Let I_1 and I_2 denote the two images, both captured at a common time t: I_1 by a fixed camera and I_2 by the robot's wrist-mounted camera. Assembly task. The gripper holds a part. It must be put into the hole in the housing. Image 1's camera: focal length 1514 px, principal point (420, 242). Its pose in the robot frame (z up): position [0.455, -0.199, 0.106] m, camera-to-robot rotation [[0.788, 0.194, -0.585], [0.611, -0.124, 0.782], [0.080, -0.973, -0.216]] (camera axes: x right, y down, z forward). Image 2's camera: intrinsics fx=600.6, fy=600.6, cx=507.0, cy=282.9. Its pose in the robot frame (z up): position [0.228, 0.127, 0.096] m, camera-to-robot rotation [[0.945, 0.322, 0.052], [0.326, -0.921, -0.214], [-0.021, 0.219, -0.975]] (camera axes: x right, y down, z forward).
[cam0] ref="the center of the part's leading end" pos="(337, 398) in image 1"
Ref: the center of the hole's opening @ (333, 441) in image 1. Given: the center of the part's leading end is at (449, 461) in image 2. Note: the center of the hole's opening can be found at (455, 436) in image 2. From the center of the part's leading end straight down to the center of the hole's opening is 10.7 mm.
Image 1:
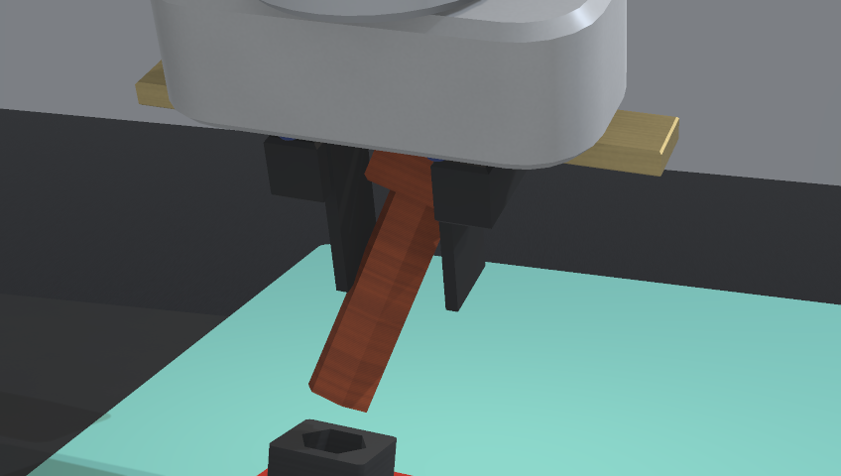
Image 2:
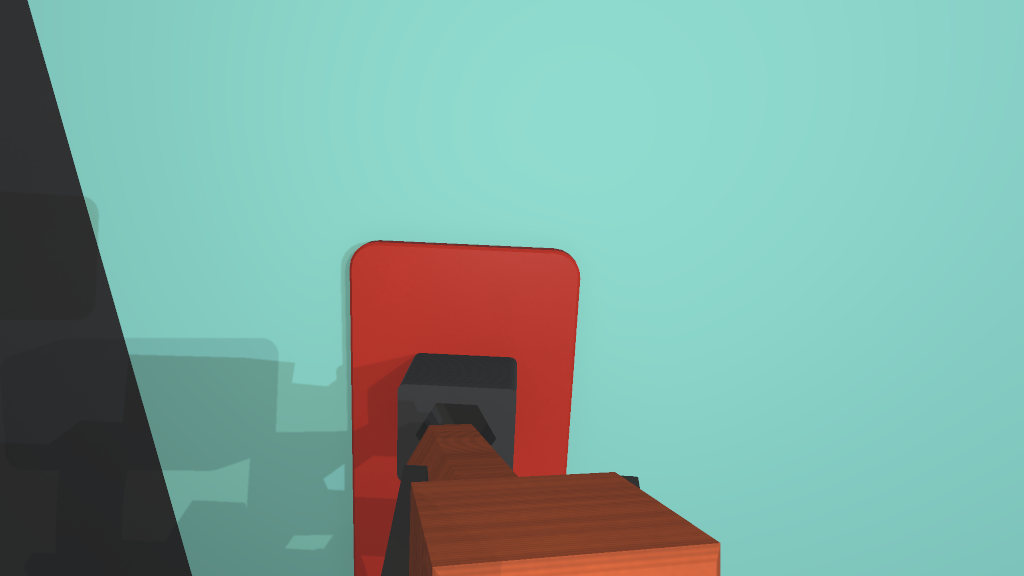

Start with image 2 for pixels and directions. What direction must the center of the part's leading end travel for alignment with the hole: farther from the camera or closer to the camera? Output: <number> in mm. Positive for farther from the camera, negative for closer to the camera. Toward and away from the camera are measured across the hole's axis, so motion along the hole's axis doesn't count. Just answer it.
0

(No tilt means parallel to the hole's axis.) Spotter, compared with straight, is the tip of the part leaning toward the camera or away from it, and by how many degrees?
Away from the camera, 18°

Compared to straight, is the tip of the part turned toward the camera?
No

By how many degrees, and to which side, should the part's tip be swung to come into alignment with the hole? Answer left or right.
11 degrees, right
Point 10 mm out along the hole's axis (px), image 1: (336, 401)
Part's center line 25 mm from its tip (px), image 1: (377, 302)
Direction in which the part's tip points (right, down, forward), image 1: [-0.39, 0.92, 0.05]
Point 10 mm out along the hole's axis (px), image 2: (450, 460)
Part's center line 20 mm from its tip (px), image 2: (466, 493)
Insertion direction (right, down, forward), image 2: [0.02, -0.22, 0.98]
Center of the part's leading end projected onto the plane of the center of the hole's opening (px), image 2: (455, 435)
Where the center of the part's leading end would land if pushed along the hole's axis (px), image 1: (334, 440)
